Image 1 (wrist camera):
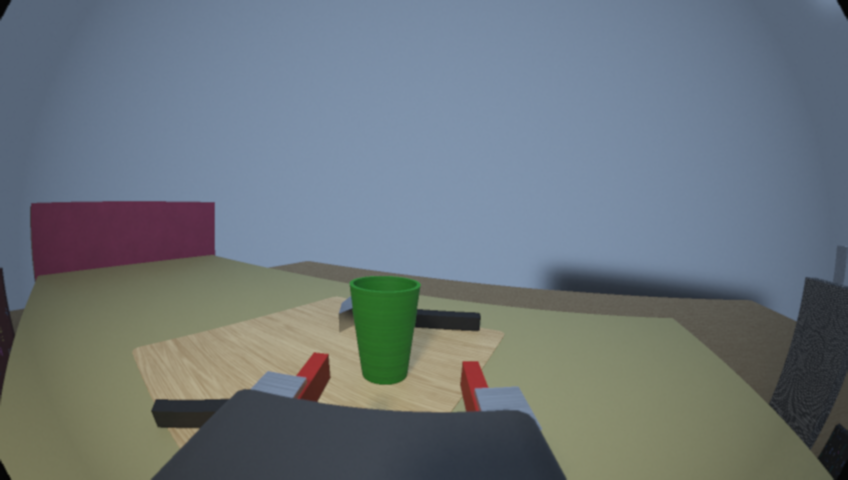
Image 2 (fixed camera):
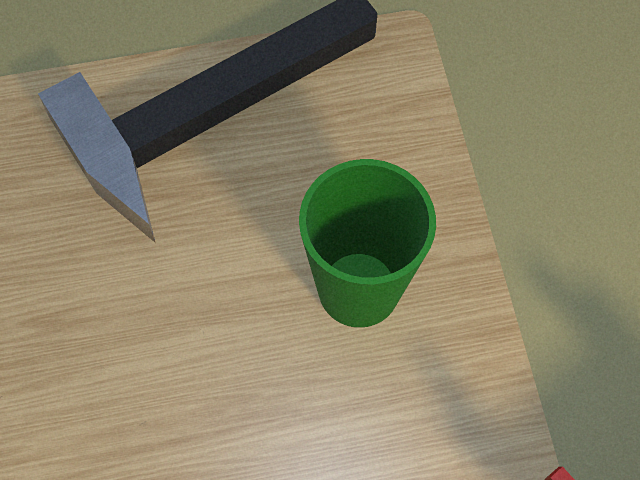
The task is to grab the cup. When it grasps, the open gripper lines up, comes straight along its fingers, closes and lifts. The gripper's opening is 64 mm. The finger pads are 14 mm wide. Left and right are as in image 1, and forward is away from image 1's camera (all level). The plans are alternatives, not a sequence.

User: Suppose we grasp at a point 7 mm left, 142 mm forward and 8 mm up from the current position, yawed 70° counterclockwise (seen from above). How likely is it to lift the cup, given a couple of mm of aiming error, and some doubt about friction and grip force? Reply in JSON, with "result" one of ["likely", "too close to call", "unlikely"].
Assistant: {"result": "too close to call"}

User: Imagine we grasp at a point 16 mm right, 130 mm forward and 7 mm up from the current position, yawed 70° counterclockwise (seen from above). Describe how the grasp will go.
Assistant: The fingers miss it, and close on air.
